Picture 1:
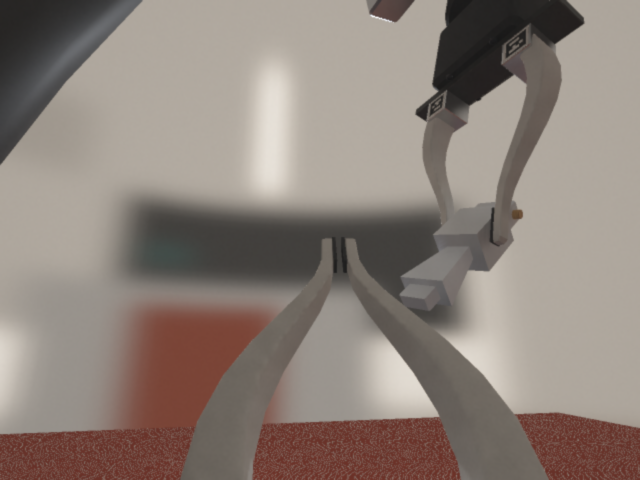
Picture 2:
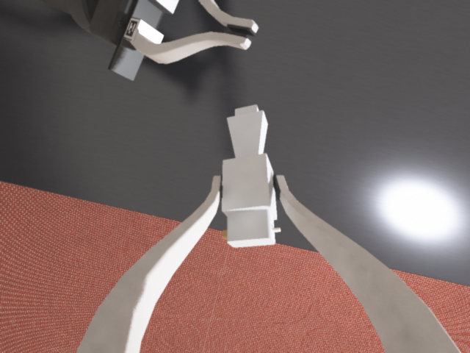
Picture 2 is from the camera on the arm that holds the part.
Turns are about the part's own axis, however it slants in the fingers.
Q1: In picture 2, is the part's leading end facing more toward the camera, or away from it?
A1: away
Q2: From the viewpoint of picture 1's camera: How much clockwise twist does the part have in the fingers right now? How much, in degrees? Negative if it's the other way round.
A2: 16.6
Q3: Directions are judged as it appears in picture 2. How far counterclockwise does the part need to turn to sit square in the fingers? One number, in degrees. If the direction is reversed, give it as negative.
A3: -16.6
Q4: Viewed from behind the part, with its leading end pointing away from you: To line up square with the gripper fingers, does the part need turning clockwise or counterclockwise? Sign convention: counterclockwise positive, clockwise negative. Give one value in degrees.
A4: -16.6
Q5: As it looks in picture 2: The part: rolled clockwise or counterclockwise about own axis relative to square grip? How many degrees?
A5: 16.6° counterclockwise
